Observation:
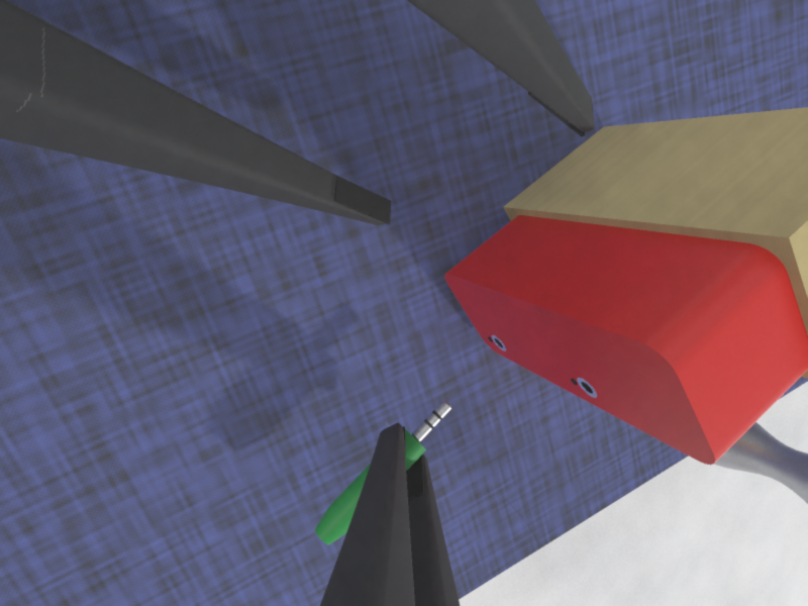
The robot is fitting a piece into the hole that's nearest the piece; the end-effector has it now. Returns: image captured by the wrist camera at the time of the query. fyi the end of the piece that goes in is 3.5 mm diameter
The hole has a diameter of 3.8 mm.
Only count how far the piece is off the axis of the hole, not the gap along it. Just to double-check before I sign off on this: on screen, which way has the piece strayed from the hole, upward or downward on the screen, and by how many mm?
Downward, 3.9 mm
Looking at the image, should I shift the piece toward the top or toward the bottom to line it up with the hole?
Shift it toward the top of the image.
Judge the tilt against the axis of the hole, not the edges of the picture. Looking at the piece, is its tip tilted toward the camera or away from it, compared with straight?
toward
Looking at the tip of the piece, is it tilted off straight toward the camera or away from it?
Toward
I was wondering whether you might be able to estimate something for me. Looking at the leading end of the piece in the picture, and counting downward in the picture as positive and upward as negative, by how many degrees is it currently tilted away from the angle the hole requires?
-6°
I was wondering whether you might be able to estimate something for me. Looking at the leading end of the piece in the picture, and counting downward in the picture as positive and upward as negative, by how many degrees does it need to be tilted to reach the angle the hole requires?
+6°
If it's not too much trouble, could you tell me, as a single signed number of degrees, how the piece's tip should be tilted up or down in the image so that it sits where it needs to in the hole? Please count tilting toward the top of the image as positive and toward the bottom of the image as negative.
-6°
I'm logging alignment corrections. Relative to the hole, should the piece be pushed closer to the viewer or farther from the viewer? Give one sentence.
It should be pushed farther from the viewer.
